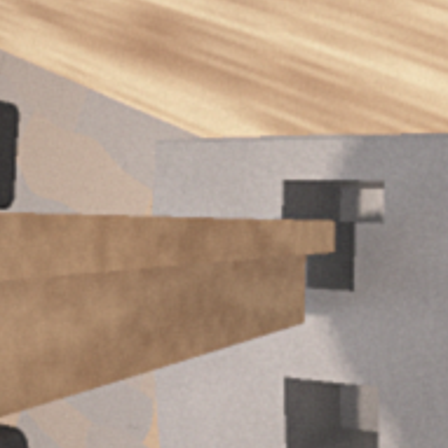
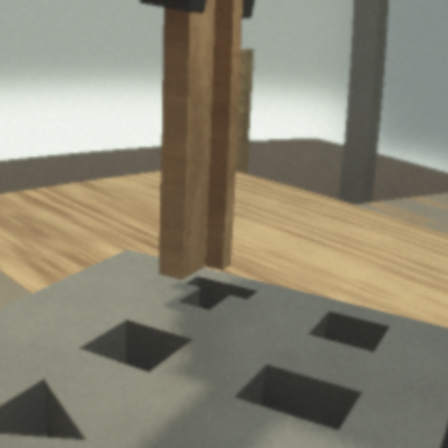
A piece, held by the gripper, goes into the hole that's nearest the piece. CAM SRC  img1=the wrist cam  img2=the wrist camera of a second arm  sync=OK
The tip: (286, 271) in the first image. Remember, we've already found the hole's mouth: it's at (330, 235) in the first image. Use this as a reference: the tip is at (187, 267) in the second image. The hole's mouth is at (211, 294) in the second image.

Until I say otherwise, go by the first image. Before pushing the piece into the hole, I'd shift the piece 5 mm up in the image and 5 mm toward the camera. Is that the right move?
Yes. It's already straight, so go ahead.
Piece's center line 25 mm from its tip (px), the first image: (193, 283)
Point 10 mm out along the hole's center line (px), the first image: (304, 236)
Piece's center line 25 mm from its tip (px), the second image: (190, 162)
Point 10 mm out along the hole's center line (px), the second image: (213, 255)
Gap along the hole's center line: 8 mm
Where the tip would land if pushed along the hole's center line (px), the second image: (185, 297)
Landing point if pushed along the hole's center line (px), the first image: (307, 267)

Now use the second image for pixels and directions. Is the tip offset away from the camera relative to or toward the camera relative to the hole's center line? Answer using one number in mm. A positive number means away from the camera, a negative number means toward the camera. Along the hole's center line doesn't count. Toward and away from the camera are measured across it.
-3

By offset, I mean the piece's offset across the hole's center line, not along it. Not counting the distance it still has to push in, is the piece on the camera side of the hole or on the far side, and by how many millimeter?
On the camera side, 3 mm.
